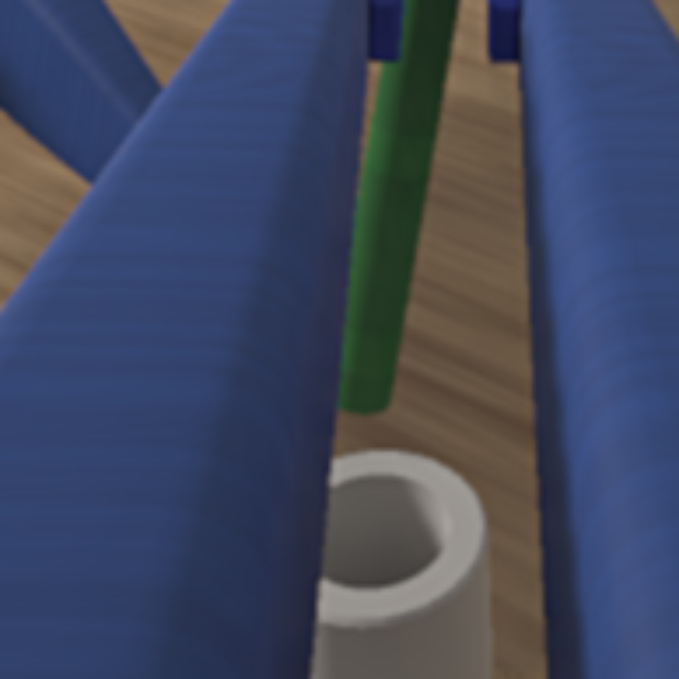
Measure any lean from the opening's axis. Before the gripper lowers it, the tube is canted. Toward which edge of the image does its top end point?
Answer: Right
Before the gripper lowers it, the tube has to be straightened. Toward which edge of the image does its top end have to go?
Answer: Left
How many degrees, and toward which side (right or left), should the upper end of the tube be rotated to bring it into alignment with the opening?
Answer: 12° to the left
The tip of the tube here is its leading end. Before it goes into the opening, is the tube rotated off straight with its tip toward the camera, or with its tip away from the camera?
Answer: It's rotated with its tip toward the camera.
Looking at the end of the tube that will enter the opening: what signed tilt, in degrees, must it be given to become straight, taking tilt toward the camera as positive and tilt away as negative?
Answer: -7°
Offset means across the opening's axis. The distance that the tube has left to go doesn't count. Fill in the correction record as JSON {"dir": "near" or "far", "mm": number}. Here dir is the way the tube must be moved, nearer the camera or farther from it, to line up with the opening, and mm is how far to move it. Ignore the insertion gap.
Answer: {"dir": "near", "mm": 13}
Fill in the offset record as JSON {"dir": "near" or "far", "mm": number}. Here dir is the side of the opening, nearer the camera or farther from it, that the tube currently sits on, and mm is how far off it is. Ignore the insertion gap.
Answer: {"dir": "far", "mm": 13}
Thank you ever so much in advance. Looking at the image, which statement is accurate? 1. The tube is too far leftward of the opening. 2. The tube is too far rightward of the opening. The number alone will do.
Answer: 1
